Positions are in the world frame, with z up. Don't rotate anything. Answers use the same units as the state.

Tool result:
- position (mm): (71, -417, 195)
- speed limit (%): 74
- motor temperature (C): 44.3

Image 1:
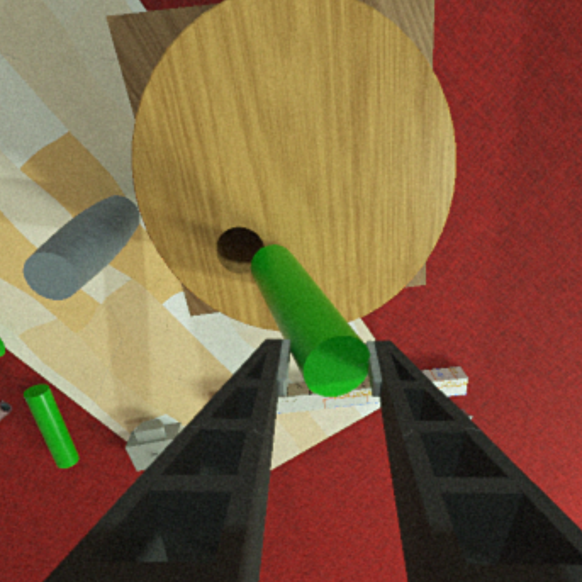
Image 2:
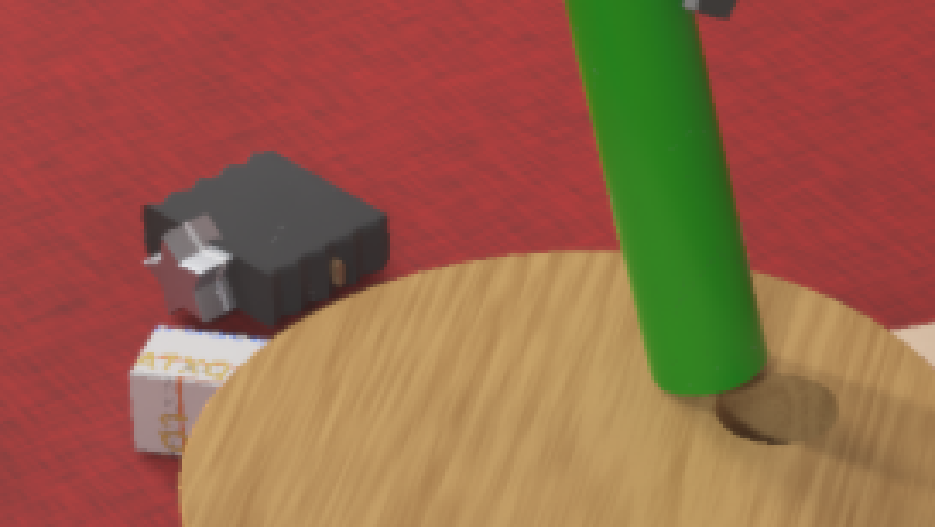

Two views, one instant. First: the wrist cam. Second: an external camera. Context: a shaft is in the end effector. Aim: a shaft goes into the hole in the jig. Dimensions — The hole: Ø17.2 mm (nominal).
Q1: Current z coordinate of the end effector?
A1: 195 mm
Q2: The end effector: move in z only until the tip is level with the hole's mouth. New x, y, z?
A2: (71, -417, 193)
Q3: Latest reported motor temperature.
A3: 44.3 C
